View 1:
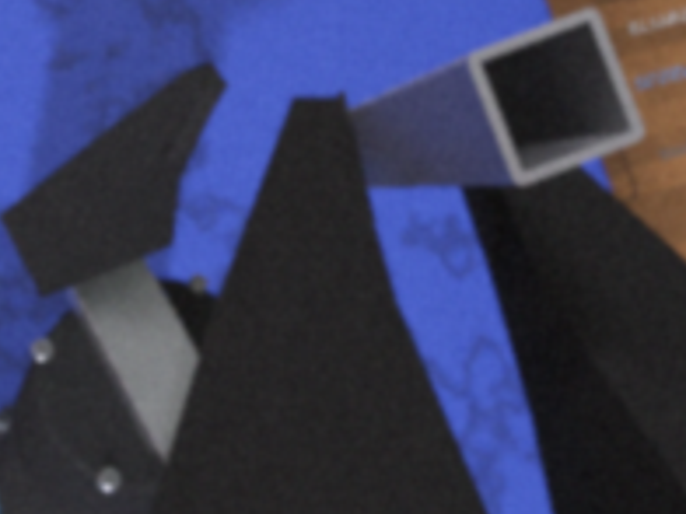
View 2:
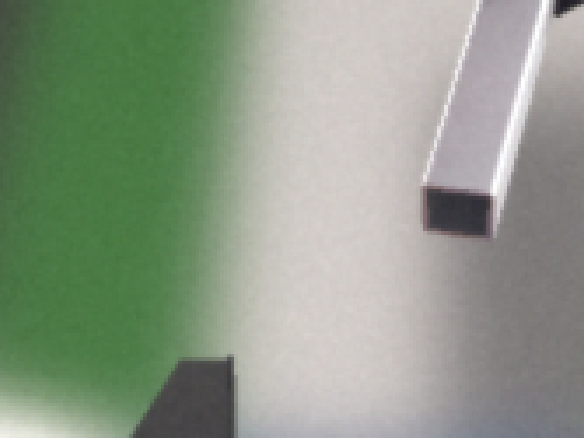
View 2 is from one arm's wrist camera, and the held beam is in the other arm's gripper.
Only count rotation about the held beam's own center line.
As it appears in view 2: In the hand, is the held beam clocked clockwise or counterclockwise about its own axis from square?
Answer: clockwise
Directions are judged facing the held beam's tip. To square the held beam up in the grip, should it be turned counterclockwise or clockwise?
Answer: counterclockwise
